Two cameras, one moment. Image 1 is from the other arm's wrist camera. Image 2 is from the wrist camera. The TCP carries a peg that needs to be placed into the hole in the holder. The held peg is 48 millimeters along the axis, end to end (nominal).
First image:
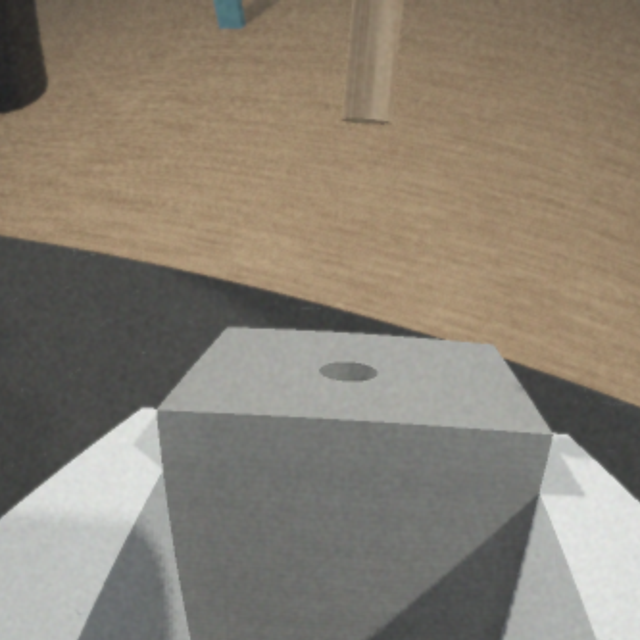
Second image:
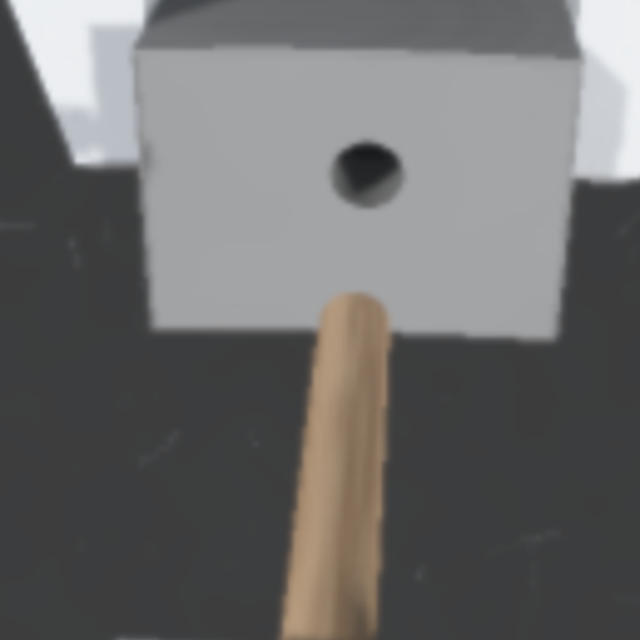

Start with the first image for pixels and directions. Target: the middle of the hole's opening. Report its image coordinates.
(348, 371)
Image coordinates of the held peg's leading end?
(366, 121)
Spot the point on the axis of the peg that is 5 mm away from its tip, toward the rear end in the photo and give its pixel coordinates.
(371, 67)
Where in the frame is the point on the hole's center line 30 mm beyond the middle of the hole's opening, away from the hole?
(373, 51)
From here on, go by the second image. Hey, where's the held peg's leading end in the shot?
(354, 322)
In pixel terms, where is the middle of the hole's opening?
(367, 175)
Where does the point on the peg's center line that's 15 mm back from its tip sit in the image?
(343, 456)
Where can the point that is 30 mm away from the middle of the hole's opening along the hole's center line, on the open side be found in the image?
(349, 376)
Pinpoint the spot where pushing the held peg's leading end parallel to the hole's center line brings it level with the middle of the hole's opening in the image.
(367, 175)
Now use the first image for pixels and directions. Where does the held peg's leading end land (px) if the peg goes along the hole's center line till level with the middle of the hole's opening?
(348, 371)
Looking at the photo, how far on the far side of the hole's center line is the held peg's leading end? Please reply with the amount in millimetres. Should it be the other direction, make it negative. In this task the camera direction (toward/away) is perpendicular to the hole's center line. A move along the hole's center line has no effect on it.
0.0
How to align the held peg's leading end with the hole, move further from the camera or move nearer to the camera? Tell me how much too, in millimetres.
0.0 mm
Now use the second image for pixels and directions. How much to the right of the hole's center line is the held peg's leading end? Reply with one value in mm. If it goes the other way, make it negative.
0.0
